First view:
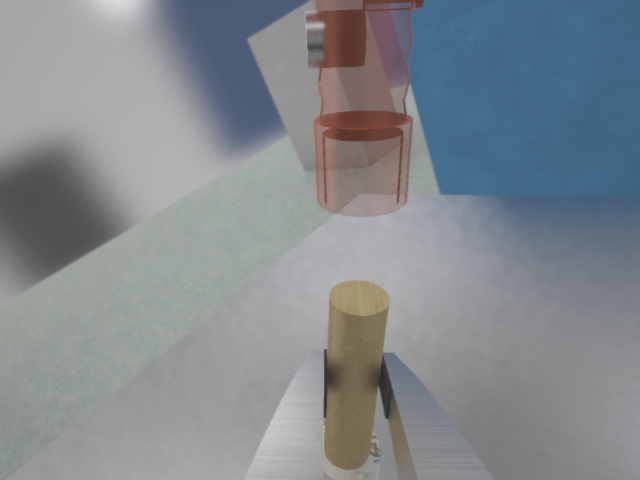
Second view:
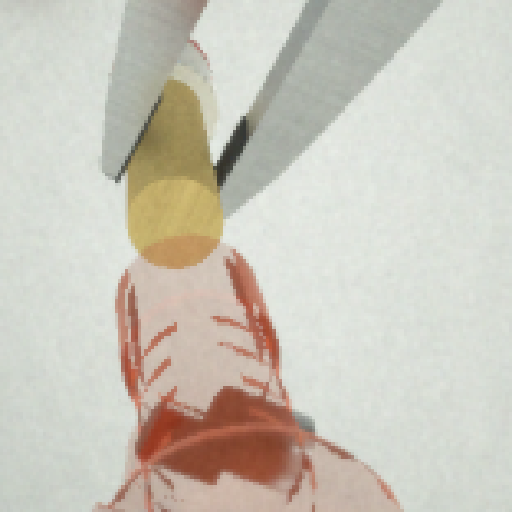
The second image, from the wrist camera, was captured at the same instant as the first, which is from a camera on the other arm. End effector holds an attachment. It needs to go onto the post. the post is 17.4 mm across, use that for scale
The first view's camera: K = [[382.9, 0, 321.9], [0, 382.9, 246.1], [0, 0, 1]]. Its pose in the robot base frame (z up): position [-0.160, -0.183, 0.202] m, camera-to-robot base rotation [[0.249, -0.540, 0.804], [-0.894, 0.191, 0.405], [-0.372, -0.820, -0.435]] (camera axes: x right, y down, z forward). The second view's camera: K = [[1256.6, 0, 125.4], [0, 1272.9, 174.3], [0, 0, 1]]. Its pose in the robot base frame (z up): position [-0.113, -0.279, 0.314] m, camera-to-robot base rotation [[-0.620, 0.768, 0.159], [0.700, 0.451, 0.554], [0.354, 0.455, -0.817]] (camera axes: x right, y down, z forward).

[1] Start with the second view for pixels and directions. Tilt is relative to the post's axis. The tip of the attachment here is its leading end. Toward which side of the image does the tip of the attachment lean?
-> Left
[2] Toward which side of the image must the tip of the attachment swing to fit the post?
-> Right
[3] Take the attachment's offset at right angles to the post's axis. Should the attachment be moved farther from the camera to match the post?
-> No
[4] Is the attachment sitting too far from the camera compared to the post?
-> Yes
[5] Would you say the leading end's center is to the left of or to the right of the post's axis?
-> Right
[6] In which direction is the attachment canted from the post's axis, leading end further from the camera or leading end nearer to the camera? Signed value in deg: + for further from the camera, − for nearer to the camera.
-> -1
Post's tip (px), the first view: [359, 296]
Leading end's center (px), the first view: [361, 199]
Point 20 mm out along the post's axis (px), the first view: [364, 235]
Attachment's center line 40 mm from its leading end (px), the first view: [364, 16]
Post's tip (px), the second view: [175, 223]
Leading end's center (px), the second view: [187, 301]
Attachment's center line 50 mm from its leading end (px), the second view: [229, 486]
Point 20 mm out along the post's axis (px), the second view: [179, 268]
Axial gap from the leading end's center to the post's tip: 29.8 mm
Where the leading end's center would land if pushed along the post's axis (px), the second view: [180, 231]
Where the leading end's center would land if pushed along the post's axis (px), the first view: [354, 294]
